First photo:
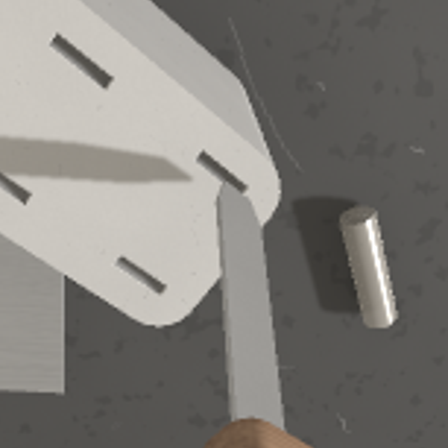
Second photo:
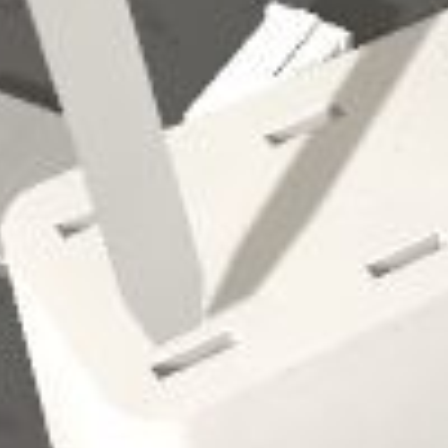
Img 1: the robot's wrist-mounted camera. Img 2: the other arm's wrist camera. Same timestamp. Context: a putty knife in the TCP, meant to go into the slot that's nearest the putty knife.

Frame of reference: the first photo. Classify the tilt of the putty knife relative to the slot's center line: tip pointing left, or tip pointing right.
Right

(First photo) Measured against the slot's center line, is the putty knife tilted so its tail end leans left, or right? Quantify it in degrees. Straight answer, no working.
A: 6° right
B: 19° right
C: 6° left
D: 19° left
C

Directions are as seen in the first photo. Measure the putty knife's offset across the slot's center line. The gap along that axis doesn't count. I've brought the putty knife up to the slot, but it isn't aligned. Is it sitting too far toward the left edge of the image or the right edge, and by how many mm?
The right edge, 2.0 mm

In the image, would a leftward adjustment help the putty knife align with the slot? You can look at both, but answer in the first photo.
Yes

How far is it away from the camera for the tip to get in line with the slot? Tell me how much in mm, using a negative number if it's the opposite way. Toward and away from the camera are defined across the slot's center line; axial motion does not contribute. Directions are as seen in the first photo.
-1.4

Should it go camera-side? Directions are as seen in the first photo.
Yes.

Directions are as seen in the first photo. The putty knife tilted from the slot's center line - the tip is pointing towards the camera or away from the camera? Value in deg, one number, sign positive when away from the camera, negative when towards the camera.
-8

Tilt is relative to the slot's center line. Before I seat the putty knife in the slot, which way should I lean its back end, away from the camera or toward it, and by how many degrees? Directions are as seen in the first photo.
Toward the camera, by 8 degrees.
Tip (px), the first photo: (236, 190)
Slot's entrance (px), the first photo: (221, 174)
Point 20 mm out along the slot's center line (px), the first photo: (233, 217)
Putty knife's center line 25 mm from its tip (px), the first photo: (243, 268)
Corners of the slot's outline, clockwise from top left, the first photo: (202, 151), (247, 187), (239, 196), (194, 161)
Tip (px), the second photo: (178, 335)
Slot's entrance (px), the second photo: (195, 353)
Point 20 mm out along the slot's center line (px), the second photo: (181, 253)
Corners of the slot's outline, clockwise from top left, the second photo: (150, 365), (229, 328), (238, 341), (159, 378)
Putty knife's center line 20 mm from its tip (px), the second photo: (142, 217)
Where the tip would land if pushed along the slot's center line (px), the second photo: (182, 365)
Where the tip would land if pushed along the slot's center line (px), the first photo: (232, 178)
